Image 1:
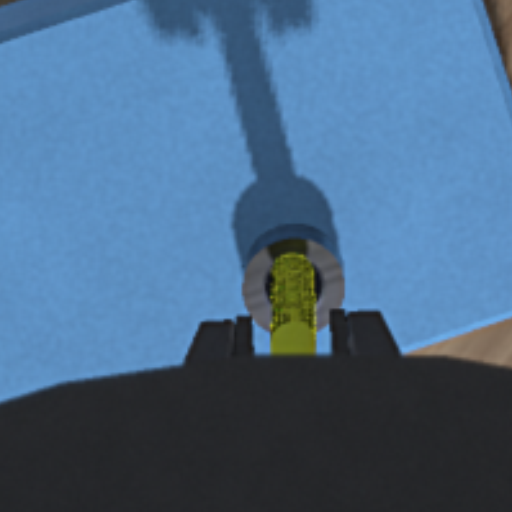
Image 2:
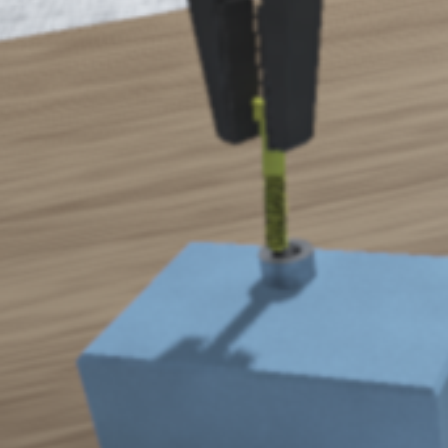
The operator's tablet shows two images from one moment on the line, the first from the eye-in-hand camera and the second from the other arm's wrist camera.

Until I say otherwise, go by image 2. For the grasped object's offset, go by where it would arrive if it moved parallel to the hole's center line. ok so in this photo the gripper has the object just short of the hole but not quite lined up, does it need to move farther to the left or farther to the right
farther to the right
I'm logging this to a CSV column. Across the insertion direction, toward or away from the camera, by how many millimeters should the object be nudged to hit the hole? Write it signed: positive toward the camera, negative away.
-1.6
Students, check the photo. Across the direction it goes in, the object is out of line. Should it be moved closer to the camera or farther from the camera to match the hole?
Farther
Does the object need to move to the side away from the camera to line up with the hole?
Yes
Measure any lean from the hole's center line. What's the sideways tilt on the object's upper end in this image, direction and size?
Right, 7°
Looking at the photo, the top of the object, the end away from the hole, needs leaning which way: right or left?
left
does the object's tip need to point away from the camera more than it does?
yes
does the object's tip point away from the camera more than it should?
no
